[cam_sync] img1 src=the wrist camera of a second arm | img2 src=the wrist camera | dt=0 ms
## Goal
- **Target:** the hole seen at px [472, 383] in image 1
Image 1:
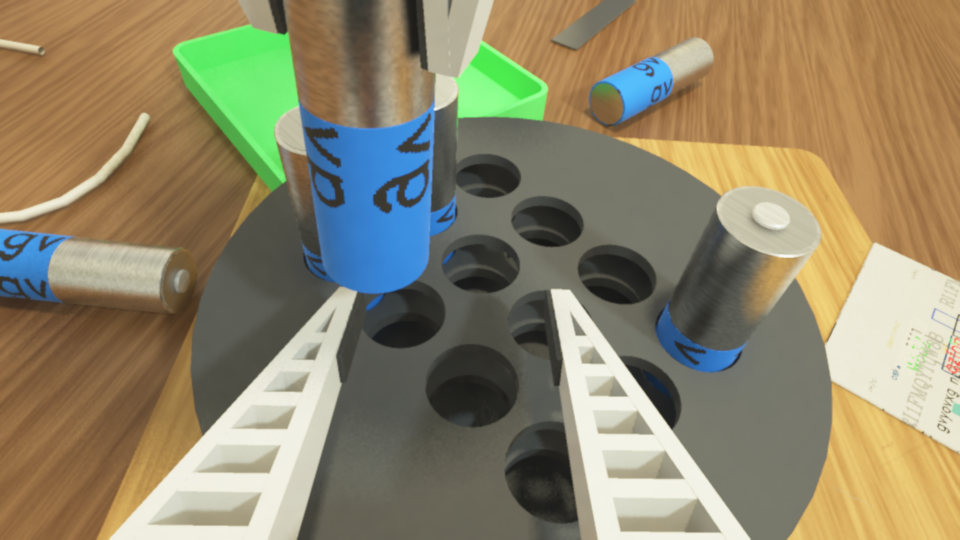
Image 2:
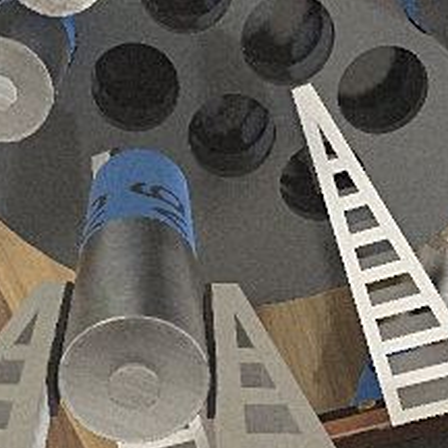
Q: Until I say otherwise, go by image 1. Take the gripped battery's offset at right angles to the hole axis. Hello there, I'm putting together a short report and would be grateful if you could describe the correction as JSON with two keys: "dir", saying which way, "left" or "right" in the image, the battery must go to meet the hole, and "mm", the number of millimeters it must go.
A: {"dir": "right", "mm": 20}
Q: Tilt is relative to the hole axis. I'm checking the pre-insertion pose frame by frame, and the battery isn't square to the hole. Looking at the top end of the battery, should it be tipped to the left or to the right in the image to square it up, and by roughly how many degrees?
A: To the left, about 2°
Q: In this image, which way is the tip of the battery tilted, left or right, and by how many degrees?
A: Left, 2 degrees
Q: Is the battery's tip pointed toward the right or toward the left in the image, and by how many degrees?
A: Toward the left, 2°
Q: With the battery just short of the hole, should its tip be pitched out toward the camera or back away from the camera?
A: Back away from the camera
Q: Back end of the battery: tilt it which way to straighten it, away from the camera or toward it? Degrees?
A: Toward the camera, 3°
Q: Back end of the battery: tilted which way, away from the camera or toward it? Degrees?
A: Away from the camera, 3°
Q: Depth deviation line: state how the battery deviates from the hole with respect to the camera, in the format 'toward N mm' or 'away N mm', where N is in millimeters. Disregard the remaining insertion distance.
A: away 10 mm
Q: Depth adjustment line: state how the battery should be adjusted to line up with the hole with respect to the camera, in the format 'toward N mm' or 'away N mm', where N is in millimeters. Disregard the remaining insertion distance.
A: toward 10 mm
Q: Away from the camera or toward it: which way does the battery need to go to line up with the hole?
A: toward
